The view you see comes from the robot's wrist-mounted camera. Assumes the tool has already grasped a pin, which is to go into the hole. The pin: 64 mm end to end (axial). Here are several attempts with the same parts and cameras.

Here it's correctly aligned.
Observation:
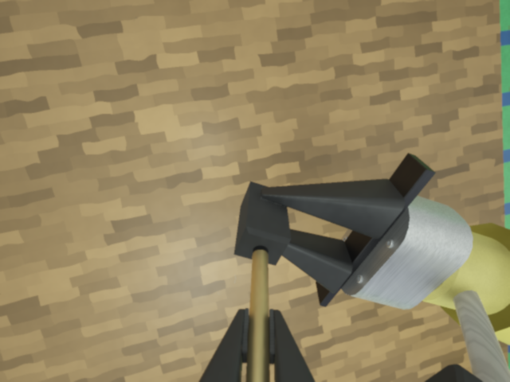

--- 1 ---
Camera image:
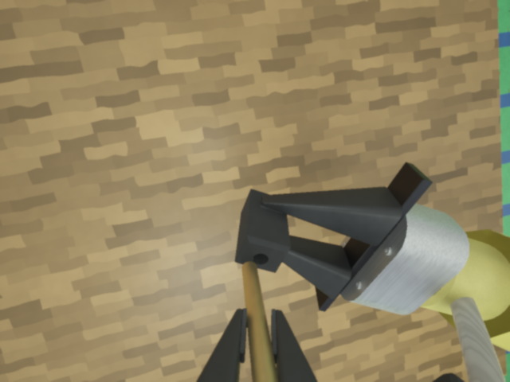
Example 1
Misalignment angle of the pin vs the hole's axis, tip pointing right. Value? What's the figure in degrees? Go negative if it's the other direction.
-7.4
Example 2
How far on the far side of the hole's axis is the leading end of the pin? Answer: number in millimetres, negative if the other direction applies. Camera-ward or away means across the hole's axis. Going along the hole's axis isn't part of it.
2.8
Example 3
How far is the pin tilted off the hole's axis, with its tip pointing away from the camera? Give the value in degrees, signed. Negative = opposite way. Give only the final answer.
14.1
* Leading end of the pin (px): (249, 268)
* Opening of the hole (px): (260, 259)
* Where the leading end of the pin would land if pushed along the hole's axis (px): (249, 262)
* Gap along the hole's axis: 4.1 mm

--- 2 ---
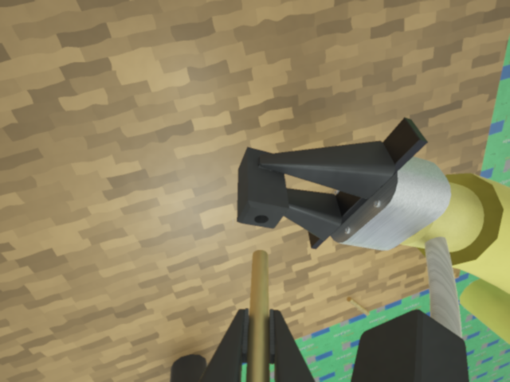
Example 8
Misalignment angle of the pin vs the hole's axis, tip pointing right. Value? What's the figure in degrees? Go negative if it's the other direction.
2.7
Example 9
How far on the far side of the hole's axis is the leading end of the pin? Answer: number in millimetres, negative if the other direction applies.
-1.0
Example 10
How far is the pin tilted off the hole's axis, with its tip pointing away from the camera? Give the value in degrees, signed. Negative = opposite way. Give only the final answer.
16.9
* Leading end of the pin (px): (260, 255)
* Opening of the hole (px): (261, 219)
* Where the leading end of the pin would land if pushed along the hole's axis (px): (258, 218)
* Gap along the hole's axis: 23.6 mm
